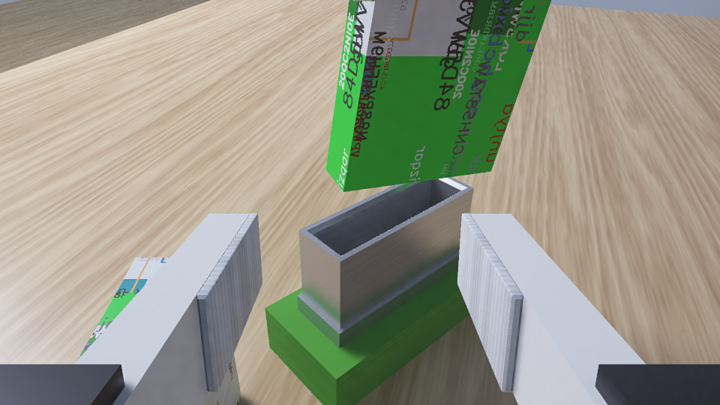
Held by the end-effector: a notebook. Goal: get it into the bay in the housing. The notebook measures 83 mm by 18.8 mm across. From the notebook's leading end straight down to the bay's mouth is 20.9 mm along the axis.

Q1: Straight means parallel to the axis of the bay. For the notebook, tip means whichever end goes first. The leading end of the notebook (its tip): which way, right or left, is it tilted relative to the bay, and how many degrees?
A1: Left, 8°

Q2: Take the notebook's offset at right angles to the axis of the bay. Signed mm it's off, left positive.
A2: -8 mm

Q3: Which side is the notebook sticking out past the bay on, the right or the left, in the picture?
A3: right

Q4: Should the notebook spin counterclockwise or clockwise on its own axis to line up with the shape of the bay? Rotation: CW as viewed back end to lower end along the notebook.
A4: Counterclockwise

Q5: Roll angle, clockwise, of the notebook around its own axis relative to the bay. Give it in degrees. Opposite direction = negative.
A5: +15
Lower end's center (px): (412, 171)
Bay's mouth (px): (392, 207)
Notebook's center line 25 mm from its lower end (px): (424, 123)
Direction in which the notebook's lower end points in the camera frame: [-0.16, 0.82, 0.54]
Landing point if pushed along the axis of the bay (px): (409, 207)
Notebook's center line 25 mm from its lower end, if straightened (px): (417, 123)
